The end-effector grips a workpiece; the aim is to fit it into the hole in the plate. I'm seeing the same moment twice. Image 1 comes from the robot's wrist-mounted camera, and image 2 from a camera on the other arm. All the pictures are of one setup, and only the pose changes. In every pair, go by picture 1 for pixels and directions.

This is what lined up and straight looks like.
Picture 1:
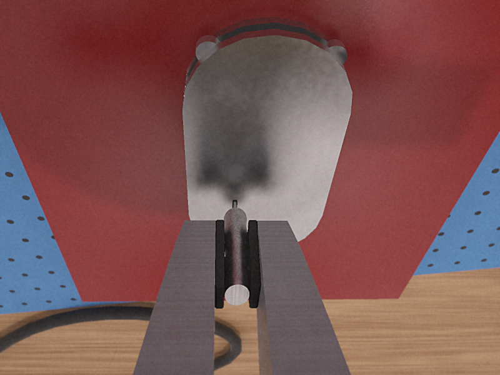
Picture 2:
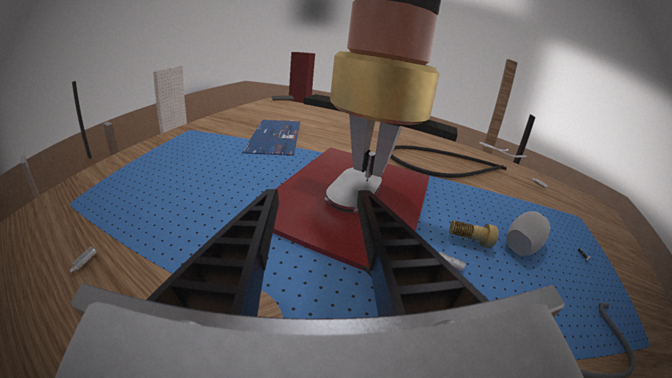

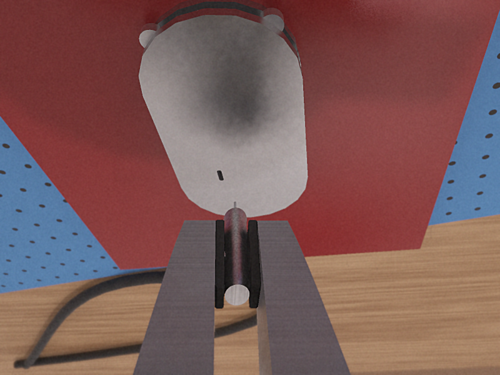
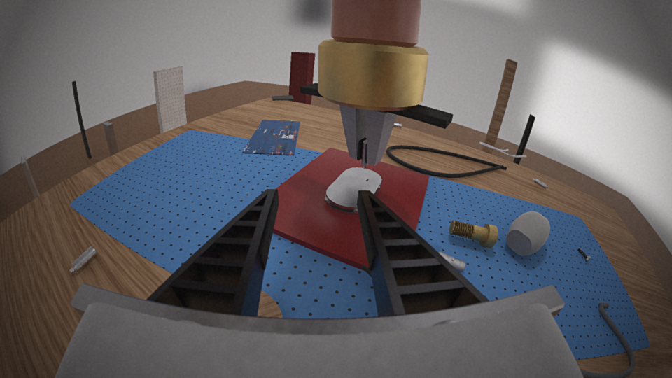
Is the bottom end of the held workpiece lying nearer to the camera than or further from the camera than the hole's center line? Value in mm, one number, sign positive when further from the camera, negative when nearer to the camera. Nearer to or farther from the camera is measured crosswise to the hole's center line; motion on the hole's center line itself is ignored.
-0.8
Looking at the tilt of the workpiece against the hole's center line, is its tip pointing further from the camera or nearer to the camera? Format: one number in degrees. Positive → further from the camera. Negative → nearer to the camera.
5
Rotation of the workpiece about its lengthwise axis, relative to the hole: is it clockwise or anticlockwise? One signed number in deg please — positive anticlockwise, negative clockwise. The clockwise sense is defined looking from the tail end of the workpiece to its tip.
-11
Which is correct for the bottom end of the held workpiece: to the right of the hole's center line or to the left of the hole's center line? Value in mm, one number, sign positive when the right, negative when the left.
4.1
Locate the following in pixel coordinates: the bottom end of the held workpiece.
[234, 205]
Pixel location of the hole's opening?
[220, 175]
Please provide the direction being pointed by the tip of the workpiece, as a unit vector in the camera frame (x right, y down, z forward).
[-0.04, -0.73, 0.68]

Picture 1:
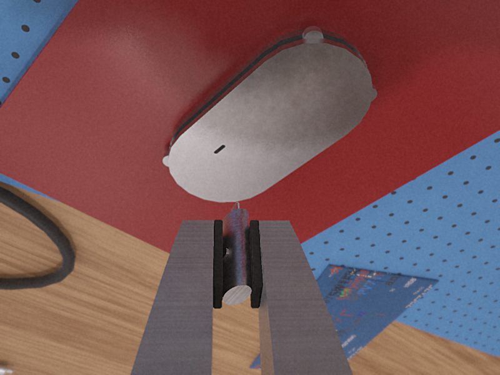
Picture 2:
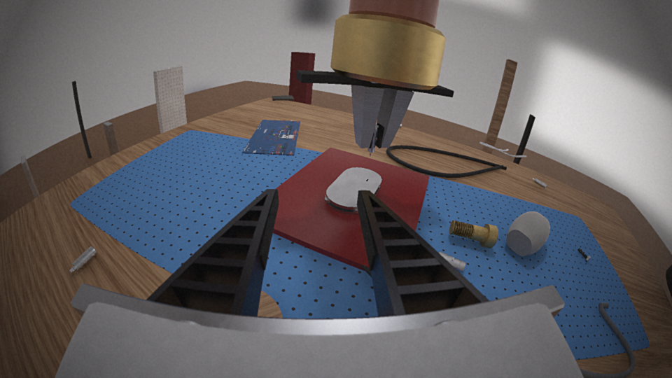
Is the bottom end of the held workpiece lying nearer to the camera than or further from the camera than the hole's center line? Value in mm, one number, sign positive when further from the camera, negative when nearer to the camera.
-4.0
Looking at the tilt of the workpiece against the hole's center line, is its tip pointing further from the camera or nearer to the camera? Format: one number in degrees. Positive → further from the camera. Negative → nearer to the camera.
0
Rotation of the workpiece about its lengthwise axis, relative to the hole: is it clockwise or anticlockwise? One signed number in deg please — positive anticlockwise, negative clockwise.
18
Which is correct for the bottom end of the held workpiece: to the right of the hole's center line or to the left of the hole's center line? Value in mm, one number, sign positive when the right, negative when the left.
4.1
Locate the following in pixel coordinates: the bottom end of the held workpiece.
[234, 205]
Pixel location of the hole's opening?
[219, 149]
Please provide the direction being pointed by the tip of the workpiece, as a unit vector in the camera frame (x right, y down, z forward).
[-0.04, -0.73, 0.68]

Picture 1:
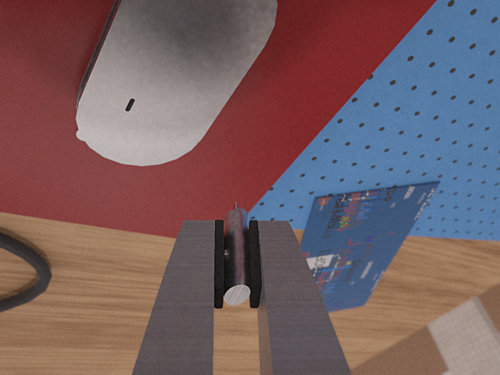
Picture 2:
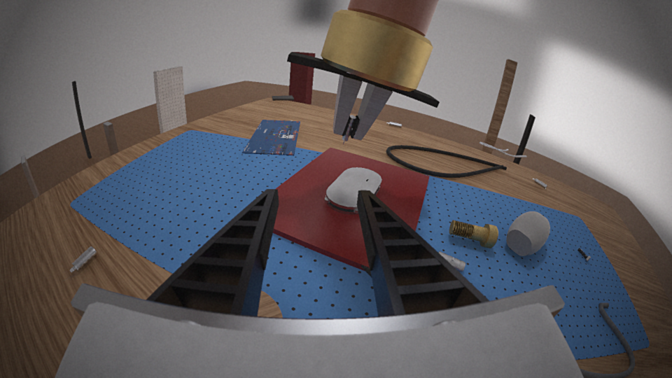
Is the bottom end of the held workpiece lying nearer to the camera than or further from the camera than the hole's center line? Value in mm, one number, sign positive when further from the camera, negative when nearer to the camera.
15.3
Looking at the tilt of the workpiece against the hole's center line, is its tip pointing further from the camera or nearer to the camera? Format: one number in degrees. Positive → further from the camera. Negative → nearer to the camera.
4
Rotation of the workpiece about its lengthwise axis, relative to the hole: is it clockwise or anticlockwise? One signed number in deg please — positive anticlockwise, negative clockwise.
14
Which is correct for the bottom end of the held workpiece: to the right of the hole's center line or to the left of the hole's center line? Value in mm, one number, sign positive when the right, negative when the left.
22.0
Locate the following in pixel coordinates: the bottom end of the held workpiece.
[234, 205]
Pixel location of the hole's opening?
[130, 105]
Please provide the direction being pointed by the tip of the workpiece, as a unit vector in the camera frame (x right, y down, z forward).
[-0.04, -0.73, 0.68]

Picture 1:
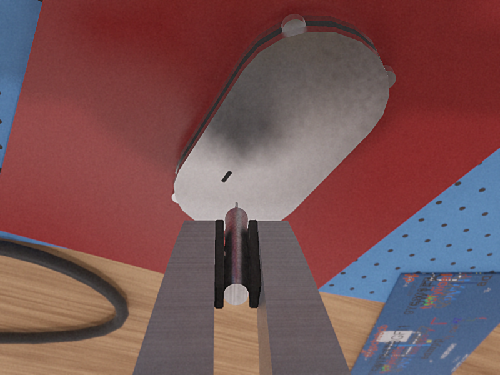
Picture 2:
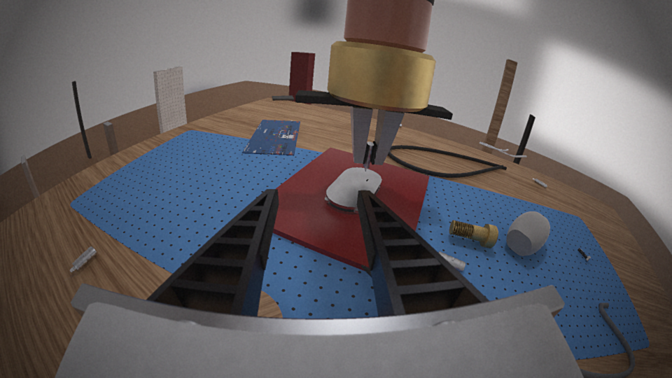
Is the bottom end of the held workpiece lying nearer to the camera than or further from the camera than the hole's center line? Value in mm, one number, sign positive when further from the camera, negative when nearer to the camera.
2.9
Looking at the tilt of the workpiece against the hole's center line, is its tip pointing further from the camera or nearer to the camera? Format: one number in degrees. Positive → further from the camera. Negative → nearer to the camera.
0
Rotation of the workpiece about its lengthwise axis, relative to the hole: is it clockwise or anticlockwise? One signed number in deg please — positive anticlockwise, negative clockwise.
27
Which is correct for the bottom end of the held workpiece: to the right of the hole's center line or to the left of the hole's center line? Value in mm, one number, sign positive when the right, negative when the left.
2.6
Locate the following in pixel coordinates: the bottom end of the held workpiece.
[236, 206]
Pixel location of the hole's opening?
[226, 176]
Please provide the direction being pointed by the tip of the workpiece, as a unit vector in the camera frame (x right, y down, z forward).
[-0.02, -0.72, 0.69]

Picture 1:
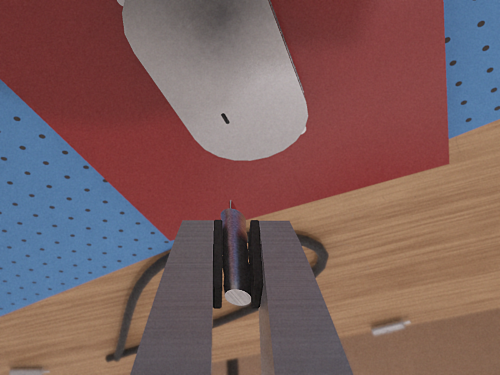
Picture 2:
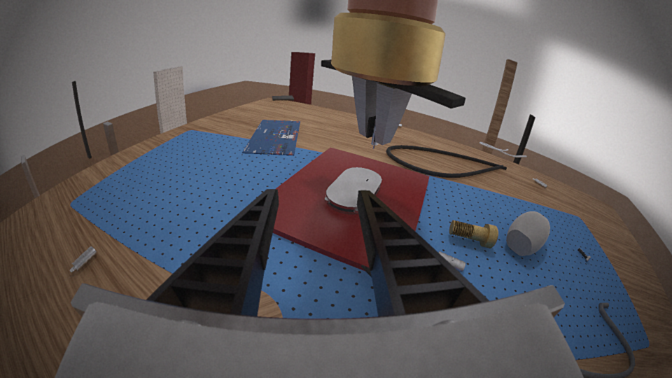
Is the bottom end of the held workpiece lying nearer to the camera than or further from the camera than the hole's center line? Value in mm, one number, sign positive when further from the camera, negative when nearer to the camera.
1.8
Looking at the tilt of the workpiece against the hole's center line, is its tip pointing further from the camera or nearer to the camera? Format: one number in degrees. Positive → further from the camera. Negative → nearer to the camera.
0
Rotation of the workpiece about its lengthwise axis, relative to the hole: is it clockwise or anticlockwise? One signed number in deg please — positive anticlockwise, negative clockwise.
-2
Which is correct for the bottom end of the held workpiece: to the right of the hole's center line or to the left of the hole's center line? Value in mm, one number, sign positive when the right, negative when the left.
0.6
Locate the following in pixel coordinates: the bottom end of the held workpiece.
[232, 203]
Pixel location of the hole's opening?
[225, 118]
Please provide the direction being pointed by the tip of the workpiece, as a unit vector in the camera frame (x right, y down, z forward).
[-0.07, -0.78, 0.62]
